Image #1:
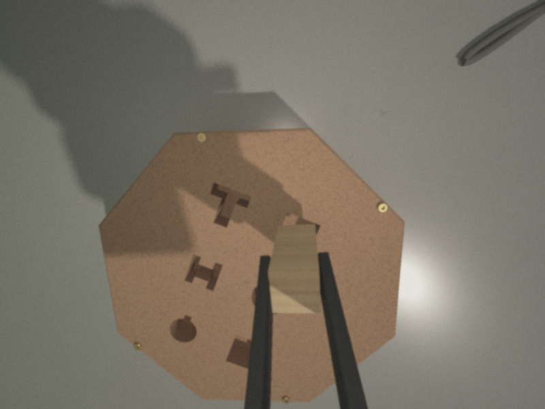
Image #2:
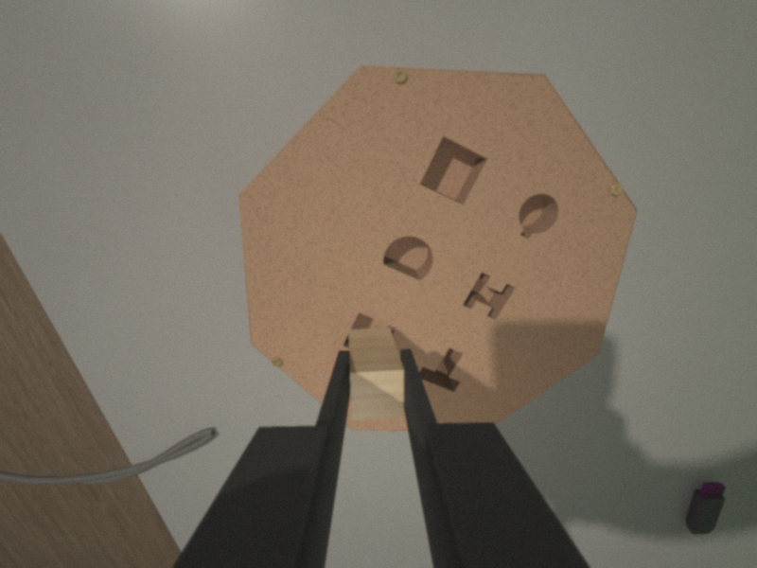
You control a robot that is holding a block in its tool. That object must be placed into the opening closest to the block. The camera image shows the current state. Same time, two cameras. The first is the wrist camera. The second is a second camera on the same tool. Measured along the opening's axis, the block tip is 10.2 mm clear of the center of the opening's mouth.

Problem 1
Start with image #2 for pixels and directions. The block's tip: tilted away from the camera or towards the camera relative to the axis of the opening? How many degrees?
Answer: away, 6°
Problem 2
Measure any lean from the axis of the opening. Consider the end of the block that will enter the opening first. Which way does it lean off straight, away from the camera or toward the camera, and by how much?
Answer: Away from the camera, 6°
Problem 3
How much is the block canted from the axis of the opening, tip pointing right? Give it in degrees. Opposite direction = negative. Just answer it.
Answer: -4
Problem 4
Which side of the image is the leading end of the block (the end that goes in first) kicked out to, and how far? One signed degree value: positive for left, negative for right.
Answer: 4°
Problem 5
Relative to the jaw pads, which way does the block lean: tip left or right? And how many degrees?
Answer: left, 4°
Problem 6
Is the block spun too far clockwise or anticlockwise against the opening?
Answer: anticlockwise
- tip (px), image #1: (297, 241)
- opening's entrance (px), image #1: (297, 234)
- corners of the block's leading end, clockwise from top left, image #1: (278, 225), (315, 224), (316, 256), (281, 257)
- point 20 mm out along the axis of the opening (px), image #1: (299, 248)
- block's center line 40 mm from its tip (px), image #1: (295, 290)
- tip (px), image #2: (369, 347)
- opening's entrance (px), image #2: (369, 336)
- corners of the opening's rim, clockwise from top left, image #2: (358, 312), (396, 327), (378, 360), (342, 345)
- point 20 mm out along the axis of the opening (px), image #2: (368, 358)
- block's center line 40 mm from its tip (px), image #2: (377, 393)
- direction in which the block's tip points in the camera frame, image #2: [-0.08, -0.24, 0.97]
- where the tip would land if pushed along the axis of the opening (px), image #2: (369, 337)
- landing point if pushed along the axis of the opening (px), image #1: (296, 234)
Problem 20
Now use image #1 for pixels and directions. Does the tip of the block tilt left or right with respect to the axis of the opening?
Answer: right
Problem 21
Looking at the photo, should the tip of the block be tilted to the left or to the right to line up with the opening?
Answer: To the left.
